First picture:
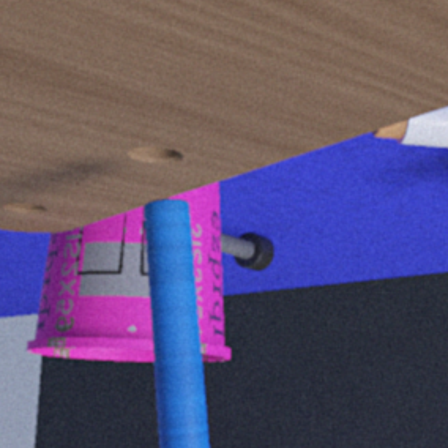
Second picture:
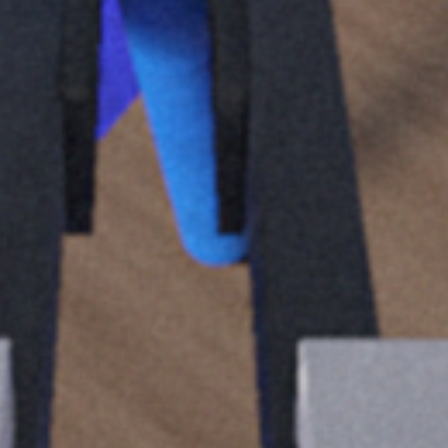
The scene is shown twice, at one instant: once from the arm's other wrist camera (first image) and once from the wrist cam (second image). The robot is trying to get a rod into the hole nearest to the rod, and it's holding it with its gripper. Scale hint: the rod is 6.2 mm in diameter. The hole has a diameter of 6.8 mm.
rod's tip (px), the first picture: x=166, y=203
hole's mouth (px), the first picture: x=155, y=155
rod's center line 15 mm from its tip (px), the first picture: x=174, y=314
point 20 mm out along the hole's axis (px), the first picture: x=147, y=296
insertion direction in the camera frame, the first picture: [0.03, -0.98, 0.21]
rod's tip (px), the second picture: x=218, y=231
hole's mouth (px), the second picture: x=240, y=225
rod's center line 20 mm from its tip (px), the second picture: x=194, y=131
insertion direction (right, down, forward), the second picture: [0.00, 0.54, 0.84]
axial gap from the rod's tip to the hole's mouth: 7.8 mm
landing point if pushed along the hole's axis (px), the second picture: x=216, y=263
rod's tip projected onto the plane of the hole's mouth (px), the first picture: x=169, y=148
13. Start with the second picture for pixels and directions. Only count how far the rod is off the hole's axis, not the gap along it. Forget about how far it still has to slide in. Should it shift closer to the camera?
No
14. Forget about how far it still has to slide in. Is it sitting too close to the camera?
Yes
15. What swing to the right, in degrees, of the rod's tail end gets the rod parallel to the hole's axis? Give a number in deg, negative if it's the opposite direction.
7
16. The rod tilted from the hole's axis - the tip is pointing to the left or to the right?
right
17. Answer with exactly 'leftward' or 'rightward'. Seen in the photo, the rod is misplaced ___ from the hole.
leftward
